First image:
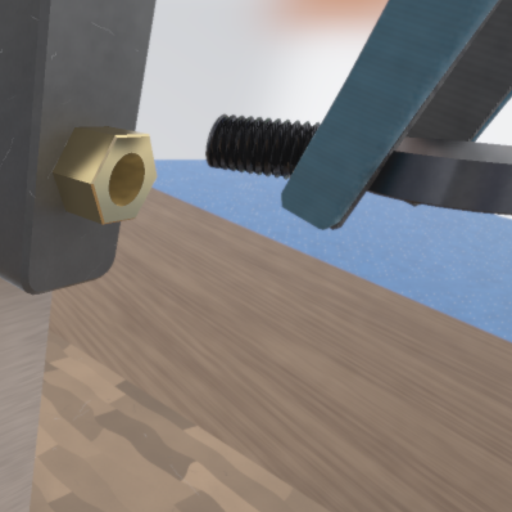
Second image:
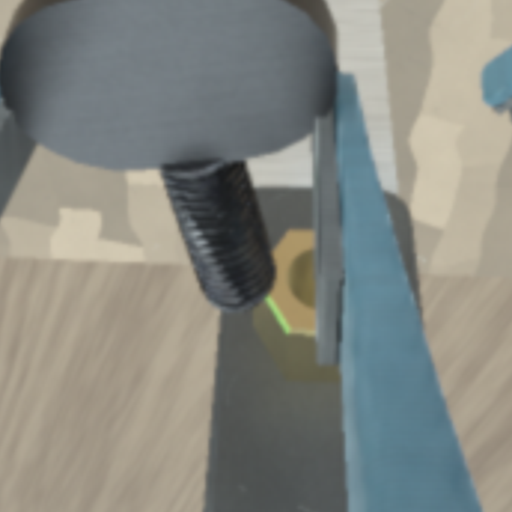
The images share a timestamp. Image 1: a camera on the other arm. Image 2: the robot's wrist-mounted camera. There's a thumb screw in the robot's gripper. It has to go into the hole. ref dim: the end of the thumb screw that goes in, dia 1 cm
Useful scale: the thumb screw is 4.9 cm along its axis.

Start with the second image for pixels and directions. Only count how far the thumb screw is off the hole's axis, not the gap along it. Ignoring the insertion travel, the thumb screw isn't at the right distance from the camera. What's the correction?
Move it farther from the camera.

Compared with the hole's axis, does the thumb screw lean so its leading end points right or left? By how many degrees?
10.6 degrees right

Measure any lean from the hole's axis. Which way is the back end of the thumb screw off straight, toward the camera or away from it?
Toward the camera, by 1.6°.

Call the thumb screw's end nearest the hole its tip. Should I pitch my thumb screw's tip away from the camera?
No.

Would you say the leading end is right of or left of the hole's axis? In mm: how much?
11 mm left
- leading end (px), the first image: [216, 141]
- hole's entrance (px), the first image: [127, 180]
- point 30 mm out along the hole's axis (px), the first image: [268, 218]
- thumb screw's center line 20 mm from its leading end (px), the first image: [332, 155]
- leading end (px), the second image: [239, 279]
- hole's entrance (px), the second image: [324, 278]
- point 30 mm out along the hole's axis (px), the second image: [334, 122]
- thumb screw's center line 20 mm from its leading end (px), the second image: [205, 174]
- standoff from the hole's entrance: 11 mm
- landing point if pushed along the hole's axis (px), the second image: [240, 330]
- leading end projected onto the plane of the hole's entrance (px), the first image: [170, 133]

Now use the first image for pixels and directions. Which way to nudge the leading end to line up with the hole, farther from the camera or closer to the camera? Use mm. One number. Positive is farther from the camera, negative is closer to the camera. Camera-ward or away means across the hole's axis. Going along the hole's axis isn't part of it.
-10

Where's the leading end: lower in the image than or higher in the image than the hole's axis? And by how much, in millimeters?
10 mm higher
